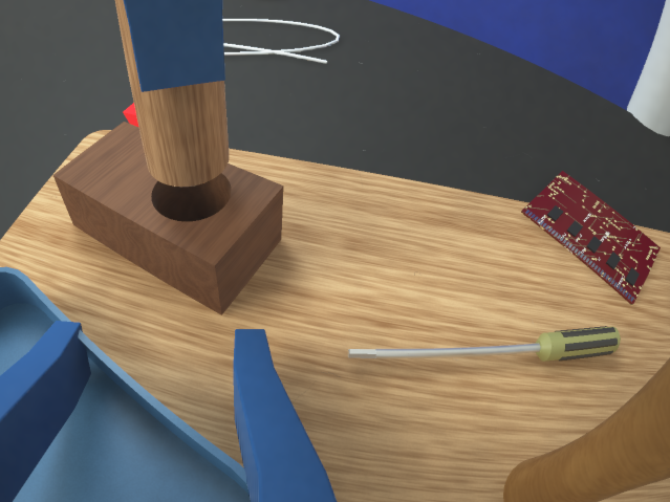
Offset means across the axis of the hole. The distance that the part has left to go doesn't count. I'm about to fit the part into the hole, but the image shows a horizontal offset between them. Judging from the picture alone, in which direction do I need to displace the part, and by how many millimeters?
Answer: Left, 1 mm.
